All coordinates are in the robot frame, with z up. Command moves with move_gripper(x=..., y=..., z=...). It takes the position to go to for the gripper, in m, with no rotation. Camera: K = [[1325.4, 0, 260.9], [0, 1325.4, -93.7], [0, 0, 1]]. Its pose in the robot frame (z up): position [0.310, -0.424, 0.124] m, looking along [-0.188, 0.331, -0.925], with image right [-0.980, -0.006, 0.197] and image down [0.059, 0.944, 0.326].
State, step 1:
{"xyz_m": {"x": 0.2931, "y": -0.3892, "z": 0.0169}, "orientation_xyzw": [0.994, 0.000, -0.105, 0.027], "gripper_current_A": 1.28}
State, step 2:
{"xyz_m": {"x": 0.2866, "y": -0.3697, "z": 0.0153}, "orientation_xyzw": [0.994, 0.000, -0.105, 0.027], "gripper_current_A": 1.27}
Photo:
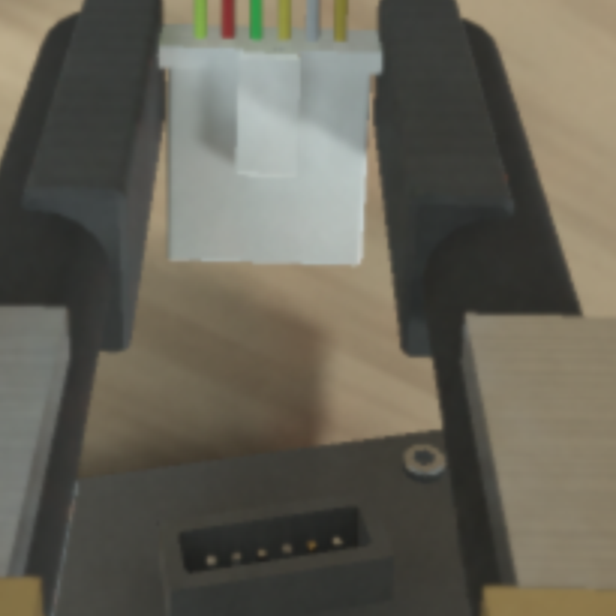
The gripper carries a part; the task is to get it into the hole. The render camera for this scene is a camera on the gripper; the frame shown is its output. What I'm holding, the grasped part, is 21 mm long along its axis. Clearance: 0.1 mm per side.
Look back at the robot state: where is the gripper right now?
{"x": 0.2866, "y": -0.3697, "z": 0.0153}
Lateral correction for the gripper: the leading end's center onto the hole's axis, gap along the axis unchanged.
move_gripper(x=0.2865, y=-0.3697, z=0.0212)
